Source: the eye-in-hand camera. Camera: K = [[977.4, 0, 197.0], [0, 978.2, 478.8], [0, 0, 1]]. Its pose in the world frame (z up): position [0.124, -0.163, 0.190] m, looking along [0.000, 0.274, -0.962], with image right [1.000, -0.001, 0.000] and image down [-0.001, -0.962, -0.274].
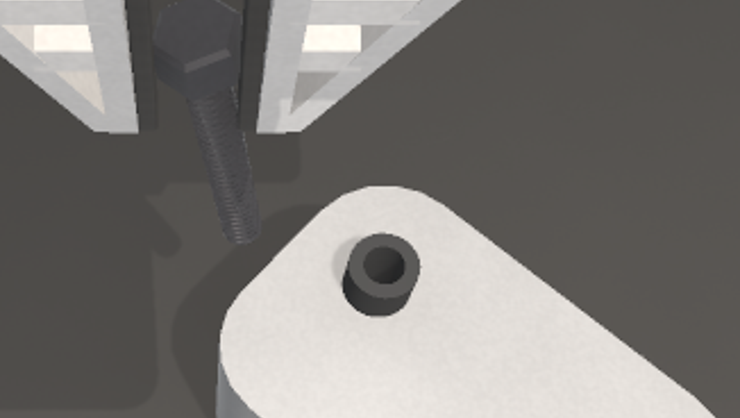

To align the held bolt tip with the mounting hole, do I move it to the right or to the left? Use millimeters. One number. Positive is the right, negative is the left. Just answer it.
18.4
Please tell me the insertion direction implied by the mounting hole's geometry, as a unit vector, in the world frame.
[0.00, 0.00, -1.00]
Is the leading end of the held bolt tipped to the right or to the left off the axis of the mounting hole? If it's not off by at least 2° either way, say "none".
right
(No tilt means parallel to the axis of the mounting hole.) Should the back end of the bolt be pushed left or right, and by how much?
Right, 10°
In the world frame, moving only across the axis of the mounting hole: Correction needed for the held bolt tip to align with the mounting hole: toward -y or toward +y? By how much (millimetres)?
1.4 mm -y
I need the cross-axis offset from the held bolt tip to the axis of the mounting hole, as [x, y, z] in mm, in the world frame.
[18.6, -1.4, 0.0]
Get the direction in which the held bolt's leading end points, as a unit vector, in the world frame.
[0.17, -0.03, -0.98]
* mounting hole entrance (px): (384, 265)
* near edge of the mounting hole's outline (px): (380, 283)
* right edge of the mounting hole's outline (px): (405, 269)
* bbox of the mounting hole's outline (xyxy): [363, 246, 405, 284]
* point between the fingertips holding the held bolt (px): (197, 114)
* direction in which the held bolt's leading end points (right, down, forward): [0.17, 0.30, 0.94]
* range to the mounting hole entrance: 13.1 cm
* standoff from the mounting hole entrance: 6.7 mm
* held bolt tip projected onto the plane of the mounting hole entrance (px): (240, 255)
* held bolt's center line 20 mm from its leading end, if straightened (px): (251, 127)
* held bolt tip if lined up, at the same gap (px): (394, 238)
